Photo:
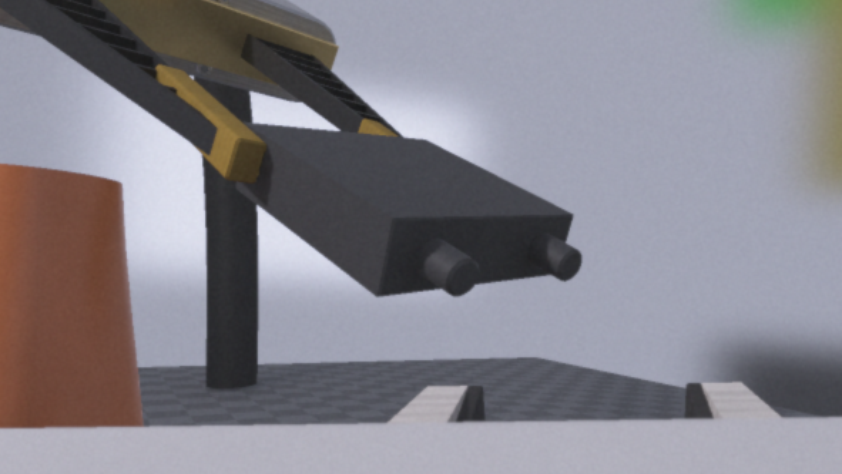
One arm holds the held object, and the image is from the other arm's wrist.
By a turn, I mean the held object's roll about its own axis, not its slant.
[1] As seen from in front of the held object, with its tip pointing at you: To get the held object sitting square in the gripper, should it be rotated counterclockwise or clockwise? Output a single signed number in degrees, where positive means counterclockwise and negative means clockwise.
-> -7
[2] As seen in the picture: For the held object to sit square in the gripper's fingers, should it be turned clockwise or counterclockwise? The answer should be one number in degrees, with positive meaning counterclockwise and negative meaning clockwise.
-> -7
